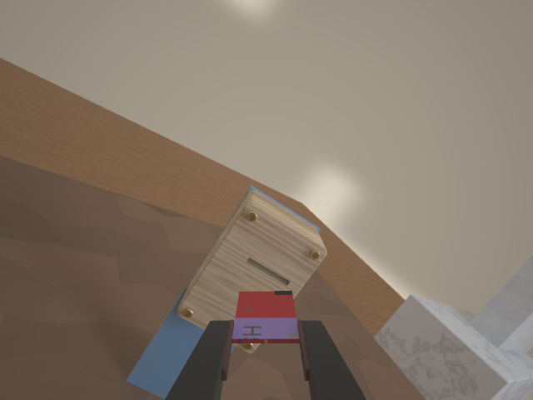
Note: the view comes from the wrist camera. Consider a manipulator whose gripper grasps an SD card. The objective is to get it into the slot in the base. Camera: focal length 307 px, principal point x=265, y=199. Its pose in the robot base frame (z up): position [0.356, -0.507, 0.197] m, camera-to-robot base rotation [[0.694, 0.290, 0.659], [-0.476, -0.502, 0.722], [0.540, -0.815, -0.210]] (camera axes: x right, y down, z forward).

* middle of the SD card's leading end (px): x=265, y=292
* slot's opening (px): x=268, y=271
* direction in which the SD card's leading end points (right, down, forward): [0.00, -0.25, 0.97]
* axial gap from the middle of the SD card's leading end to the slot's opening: 17.7 mm
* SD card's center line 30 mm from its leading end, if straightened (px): x=265, y=337
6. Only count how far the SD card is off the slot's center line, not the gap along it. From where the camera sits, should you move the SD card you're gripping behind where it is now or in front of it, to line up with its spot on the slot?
In front
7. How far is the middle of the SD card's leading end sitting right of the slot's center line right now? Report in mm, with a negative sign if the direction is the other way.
-1.4
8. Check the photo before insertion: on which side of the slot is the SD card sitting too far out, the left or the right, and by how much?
The left, 1.4 mm
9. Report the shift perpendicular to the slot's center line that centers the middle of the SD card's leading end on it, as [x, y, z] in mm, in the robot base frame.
[0.5, -0.3, 1.6]
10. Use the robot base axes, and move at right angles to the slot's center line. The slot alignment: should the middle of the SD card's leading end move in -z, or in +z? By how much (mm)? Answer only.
+z, 1.6 mm
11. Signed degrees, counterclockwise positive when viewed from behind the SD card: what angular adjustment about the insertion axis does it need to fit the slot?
-33
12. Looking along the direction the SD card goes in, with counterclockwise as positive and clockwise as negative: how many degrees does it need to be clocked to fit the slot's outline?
-33°
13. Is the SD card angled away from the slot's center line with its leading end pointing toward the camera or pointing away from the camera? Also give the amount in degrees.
0°
